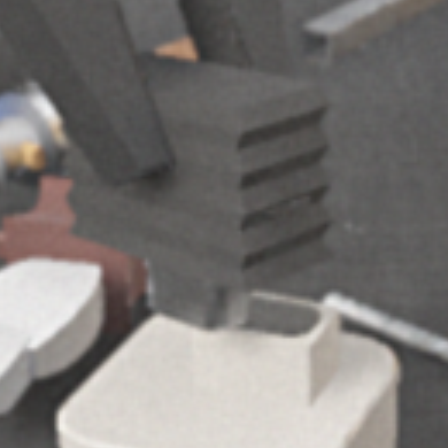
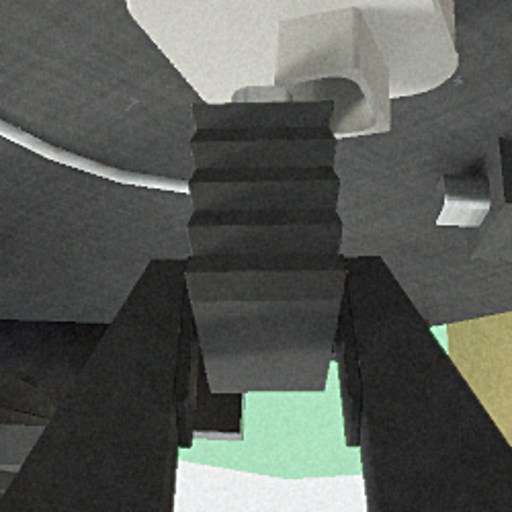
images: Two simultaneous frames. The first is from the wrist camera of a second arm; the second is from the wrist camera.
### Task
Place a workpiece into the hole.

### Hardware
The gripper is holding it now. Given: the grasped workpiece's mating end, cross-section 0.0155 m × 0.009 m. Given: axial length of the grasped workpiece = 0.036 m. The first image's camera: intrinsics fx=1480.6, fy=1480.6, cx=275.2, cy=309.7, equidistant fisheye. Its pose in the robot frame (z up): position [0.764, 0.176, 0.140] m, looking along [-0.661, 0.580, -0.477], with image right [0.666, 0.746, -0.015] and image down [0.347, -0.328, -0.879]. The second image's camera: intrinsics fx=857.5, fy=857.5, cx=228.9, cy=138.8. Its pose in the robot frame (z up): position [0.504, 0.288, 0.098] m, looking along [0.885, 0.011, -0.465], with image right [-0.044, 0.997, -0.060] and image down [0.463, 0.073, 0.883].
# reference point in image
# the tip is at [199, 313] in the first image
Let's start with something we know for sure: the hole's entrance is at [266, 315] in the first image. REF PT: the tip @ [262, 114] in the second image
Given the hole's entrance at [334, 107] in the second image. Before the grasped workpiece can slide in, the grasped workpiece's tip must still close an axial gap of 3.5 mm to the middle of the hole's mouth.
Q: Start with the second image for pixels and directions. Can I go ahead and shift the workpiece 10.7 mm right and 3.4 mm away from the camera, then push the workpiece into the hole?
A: No. Tilt the workpiece's rear end 3° left and 4° away from the camera, pivoting on its tip. Turn it 20° counterclockwise, as seen from its rear end. Then make that move, and guide it straight in.
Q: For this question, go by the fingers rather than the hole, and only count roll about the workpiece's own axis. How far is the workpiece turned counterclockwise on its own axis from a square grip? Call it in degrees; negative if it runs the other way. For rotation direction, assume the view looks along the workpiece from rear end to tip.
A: 0
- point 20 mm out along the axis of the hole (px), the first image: [263, 194]
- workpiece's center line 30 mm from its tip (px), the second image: [266, 309]
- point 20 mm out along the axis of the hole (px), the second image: [334, 230]
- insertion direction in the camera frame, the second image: [0.06, -0.88, 0.46]
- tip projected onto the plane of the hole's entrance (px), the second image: [263, 94]
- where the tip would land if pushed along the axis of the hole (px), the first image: [200, 334]
